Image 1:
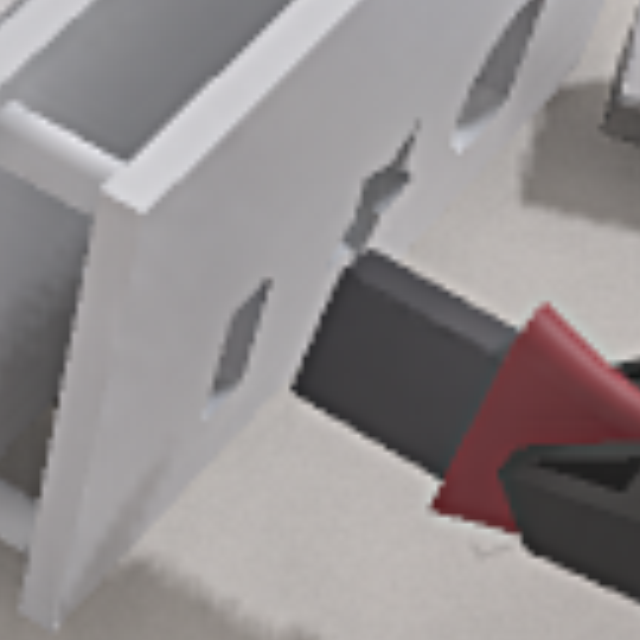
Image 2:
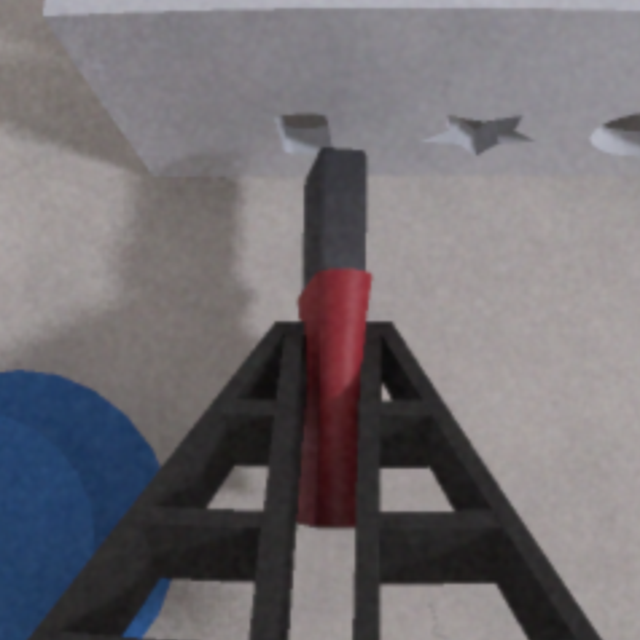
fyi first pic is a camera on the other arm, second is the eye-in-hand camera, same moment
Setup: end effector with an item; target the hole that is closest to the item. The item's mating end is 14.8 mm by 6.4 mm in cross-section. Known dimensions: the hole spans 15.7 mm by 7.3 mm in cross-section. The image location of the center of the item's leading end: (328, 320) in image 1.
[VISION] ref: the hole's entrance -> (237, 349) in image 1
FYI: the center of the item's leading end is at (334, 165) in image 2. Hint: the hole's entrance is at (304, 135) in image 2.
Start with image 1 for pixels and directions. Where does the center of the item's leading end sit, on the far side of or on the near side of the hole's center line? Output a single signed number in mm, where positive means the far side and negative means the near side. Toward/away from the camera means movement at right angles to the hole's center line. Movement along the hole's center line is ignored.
-0.1
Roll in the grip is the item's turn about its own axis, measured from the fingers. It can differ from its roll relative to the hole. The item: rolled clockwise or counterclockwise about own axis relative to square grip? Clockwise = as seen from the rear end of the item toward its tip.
clockwise
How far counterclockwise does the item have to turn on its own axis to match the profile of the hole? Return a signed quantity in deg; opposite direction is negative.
14
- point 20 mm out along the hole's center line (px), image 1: (414, 451)
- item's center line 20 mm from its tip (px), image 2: (332, 307)
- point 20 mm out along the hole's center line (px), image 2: (301, 269)
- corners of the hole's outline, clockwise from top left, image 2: (273, 114), (326, 114), (333, 153), (285, 153)
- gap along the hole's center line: 6.3 mm
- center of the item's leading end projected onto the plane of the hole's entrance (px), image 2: (335, 123)
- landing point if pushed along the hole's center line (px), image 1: (272, 289)
